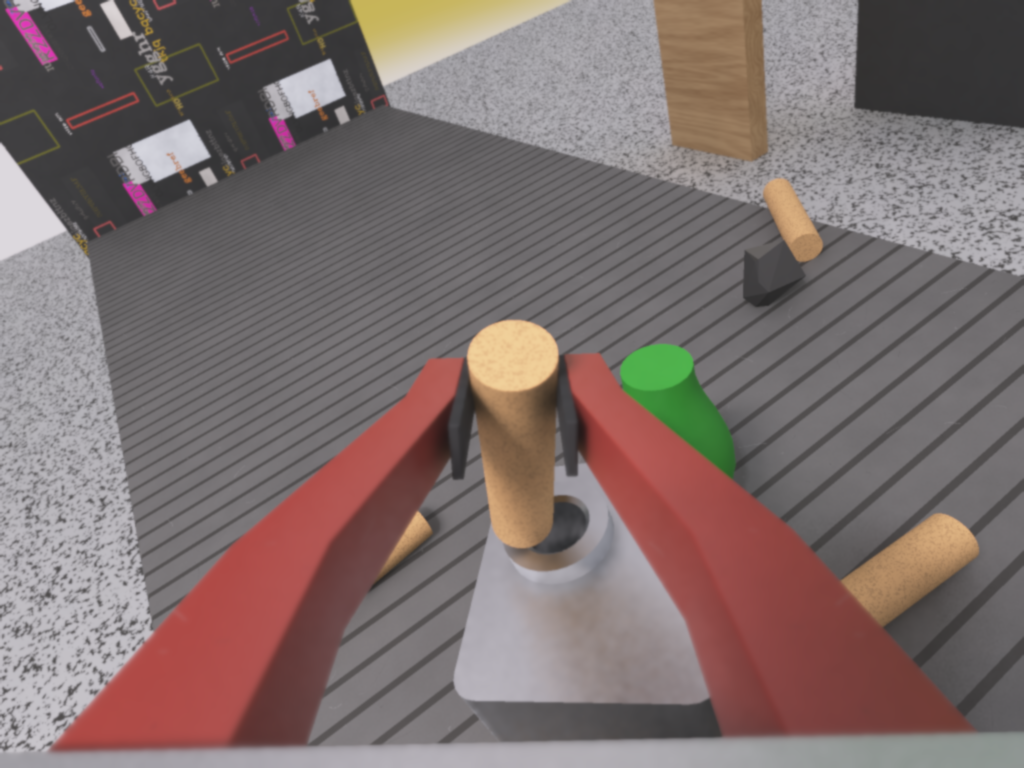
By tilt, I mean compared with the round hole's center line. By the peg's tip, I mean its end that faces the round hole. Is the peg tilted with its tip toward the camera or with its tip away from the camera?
It's tilted 21.5° with its tip away from the camera.
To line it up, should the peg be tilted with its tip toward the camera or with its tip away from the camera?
Tilt it 21.5° with its tip toward the camera.
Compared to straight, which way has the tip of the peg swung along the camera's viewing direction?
Away from the camera
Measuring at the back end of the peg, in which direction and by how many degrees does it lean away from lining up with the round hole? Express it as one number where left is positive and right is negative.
-11.0°
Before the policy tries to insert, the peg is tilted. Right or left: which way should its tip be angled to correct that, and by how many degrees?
Right, 11.0 degrees
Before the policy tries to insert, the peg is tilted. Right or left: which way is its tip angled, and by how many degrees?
Left, 11.0 degrees
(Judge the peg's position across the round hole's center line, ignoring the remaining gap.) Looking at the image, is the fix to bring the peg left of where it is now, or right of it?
The fix is to bring it right.
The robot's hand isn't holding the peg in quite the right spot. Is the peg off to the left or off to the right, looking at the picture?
It's off to the left.
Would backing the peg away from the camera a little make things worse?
Yes
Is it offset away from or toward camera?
Away
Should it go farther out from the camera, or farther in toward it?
Farther in toward the camera, 4.9 mm.
